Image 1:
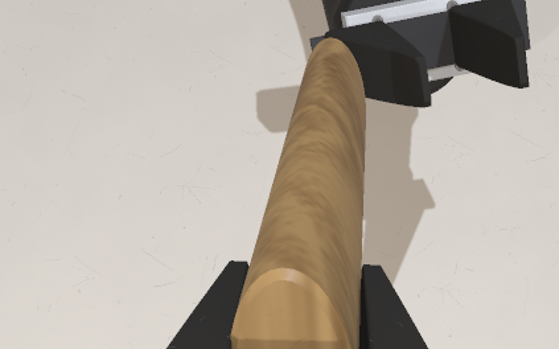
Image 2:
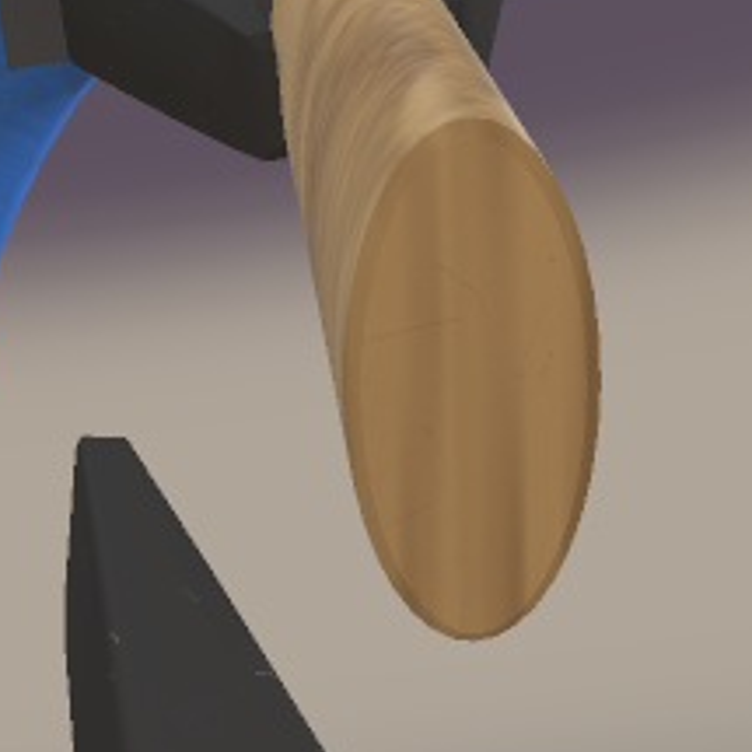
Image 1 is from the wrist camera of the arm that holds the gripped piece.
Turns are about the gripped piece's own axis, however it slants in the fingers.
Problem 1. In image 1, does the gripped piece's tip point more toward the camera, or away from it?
Away

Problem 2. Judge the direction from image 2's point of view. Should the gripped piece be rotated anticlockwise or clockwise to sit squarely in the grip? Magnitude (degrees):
Anticlockwise, 5°
